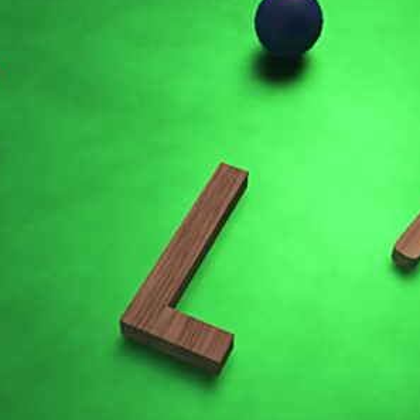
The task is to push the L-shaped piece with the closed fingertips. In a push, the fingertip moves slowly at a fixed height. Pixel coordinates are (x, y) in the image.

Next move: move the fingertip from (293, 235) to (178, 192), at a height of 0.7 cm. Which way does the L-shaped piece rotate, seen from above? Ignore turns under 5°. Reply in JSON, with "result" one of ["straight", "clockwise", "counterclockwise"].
{"result": "counterclockwise"}
